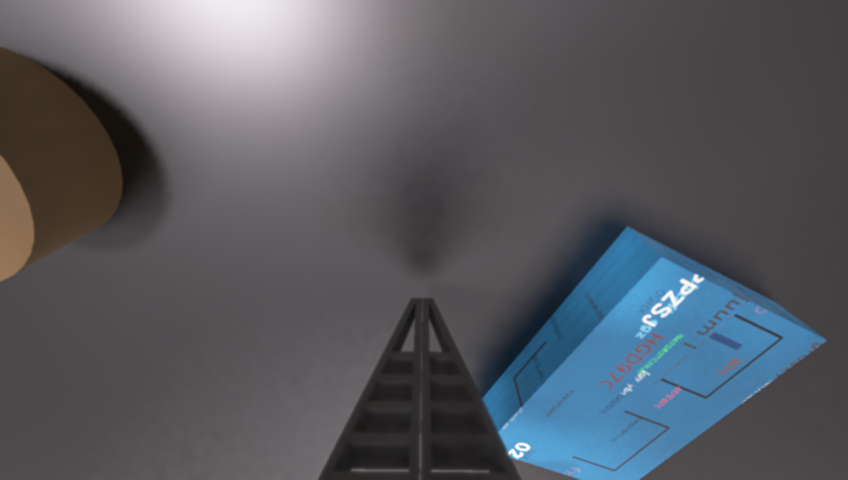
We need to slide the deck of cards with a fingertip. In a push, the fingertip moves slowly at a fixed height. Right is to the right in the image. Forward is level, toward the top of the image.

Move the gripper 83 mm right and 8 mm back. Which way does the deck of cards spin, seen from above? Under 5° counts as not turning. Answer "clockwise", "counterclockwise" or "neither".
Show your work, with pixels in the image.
The push goes from (422, 305) to (667, 325).
In the image, it goes mostly right.
The center of mass is at (624, 377). Projected to the push's height, it's at (627, 383).
The push's line passes above the center of mass.
Pushing right, above the center of mass, turns it clockwise.
Answer: clockwise
